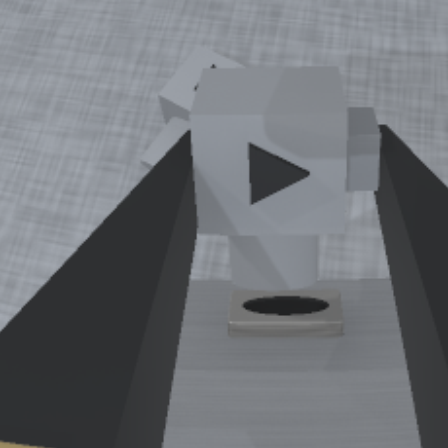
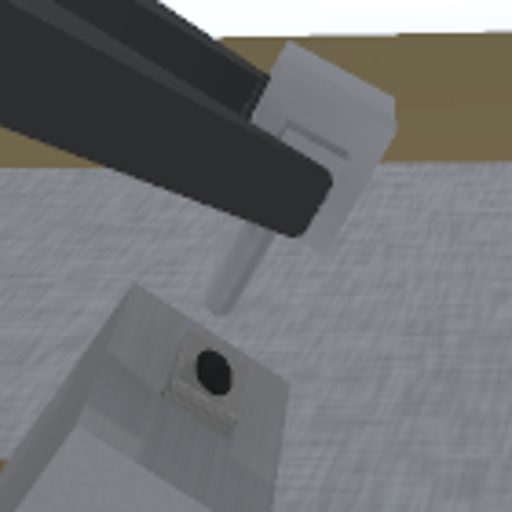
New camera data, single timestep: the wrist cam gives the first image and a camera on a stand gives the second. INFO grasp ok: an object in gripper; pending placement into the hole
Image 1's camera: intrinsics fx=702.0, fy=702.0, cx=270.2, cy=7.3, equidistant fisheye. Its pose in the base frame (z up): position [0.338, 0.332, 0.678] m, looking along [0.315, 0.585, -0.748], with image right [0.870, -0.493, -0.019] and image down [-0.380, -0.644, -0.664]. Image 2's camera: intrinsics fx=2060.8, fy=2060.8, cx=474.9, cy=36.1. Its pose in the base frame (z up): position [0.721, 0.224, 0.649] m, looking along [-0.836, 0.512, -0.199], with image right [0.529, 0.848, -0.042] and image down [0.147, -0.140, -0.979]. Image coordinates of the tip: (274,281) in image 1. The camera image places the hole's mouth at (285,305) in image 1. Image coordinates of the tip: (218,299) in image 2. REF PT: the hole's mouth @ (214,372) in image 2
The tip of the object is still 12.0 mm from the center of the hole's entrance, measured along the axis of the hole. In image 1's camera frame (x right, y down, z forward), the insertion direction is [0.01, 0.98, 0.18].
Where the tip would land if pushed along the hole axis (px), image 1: (274,322)
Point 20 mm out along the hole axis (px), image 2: (271,292)
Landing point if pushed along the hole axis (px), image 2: (184,347)
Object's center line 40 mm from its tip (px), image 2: (316,126)

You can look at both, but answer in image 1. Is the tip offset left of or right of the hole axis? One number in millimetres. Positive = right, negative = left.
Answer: -2.7

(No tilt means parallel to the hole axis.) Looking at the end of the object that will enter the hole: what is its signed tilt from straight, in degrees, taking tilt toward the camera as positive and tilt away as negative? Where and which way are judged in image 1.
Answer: -6°
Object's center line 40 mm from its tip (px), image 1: (270,130)

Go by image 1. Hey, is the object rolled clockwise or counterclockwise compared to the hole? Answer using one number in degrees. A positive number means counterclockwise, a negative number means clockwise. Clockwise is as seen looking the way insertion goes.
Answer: 0

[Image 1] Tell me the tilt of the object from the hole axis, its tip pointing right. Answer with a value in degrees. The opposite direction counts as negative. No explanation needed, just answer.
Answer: 1
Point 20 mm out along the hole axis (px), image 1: (285,237)

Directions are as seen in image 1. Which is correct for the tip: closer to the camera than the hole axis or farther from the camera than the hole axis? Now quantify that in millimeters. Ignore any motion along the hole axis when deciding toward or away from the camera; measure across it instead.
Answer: Closer, 7.3 mm

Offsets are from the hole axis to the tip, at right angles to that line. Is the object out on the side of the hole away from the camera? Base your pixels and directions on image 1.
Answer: No
